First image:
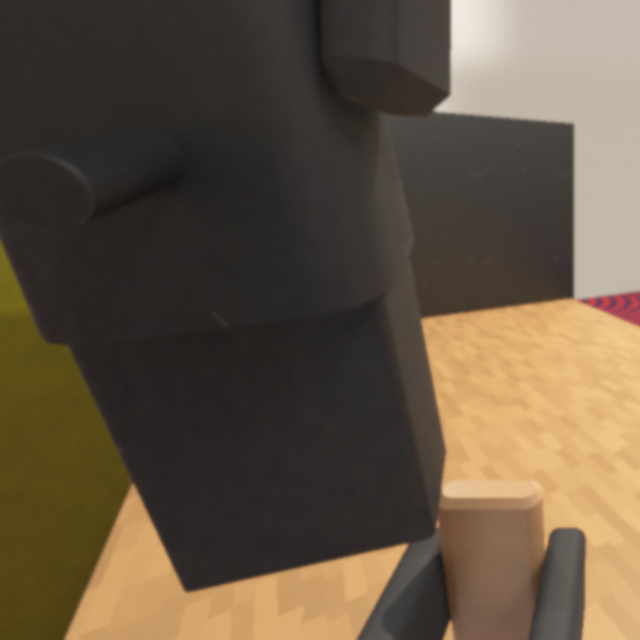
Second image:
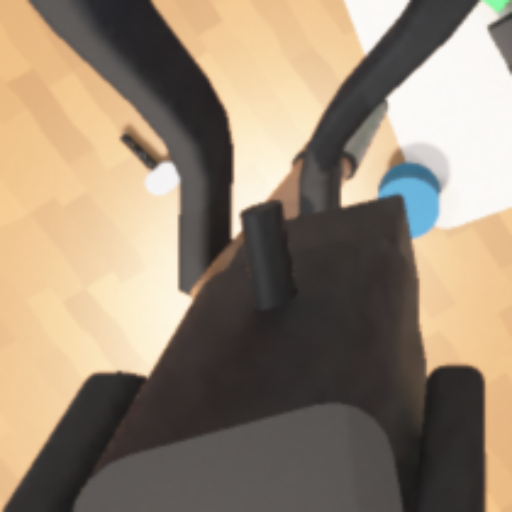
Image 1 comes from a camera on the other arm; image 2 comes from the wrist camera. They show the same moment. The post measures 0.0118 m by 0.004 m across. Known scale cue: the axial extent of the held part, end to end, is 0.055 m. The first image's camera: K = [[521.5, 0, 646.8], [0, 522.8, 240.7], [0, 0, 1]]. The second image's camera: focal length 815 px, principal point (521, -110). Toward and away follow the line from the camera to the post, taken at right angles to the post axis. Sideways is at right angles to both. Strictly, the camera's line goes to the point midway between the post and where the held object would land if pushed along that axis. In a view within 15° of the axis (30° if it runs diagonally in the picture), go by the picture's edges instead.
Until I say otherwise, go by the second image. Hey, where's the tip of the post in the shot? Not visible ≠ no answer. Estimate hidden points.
(235, 297)
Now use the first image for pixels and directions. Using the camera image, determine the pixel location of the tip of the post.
(489, 488)
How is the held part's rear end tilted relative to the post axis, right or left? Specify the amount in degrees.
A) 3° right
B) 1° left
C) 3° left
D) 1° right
C
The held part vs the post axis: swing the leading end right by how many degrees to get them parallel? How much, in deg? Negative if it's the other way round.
-3
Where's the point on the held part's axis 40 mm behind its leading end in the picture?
(202, 76)
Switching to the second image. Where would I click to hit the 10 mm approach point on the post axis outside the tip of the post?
(212, 332)
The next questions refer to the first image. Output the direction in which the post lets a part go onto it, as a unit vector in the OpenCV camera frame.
[-0.04, 0.94, 0.34]
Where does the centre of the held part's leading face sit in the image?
(334, 511)
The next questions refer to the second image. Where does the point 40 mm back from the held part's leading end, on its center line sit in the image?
(285, 428)
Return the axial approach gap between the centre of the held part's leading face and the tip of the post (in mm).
4 mm
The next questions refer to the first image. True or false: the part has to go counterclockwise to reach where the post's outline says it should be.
False.
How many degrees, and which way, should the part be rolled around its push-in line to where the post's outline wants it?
13° clockwise.
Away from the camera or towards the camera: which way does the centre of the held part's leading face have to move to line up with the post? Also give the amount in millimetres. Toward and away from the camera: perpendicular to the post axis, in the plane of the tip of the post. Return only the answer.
0 mm
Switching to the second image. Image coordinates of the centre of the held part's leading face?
(334, 256)
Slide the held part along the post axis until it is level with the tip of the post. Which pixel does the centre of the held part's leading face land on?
(339, 246)
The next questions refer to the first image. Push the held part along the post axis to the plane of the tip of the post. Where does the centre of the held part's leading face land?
(340, 540)
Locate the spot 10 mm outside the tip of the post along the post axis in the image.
(483, 414)
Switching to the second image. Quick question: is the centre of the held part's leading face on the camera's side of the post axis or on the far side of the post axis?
Camera's side
